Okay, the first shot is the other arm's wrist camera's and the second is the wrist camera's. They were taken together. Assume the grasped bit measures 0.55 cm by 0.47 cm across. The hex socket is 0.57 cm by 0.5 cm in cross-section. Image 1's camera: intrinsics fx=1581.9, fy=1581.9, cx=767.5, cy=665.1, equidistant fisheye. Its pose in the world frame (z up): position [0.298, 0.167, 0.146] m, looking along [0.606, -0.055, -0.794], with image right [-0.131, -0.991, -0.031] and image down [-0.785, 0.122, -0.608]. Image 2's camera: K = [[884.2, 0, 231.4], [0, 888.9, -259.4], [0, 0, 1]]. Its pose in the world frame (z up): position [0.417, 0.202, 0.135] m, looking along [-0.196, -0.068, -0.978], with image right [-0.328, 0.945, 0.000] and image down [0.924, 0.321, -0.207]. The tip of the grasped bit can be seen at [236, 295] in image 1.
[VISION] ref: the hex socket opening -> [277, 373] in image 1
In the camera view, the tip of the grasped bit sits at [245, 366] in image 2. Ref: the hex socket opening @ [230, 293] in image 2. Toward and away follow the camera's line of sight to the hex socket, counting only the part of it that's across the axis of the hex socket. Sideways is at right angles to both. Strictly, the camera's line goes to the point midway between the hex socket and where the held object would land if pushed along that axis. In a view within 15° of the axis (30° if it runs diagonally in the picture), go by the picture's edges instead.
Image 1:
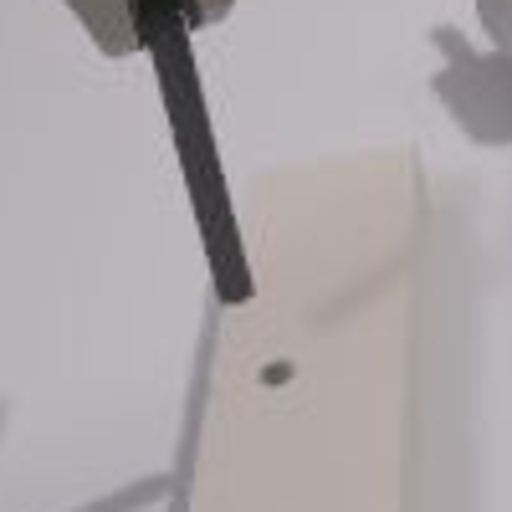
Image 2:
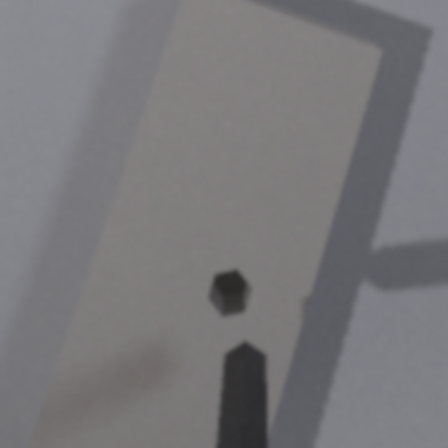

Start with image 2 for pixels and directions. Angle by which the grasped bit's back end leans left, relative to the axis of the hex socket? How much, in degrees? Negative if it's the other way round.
2
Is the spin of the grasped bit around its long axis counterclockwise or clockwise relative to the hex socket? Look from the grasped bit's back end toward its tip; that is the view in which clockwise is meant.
Counterclockwise
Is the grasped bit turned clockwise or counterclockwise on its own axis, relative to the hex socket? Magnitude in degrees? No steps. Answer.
Counterclockwise, 19 degrees
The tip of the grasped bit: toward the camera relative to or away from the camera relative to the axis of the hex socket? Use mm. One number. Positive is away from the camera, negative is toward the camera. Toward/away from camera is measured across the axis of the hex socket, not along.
2.9
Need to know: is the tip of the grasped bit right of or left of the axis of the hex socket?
Right
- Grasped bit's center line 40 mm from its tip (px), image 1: [165, 29]
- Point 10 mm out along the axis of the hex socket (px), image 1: [258, 316]
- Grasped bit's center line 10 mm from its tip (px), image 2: [243, 413]
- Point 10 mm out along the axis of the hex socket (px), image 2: [229, 328]
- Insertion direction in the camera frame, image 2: [0.00, 0.21, 0.98]
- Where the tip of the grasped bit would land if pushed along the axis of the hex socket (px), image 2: [244, 318]
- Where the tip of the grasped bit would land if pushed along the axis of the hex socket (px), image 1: [260, 365]
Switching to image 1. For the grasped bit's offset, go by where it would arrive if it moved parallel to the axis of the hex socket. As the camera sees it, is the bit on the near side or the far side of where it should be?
the far side
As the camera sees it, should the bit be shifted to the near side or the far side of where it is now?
the near side
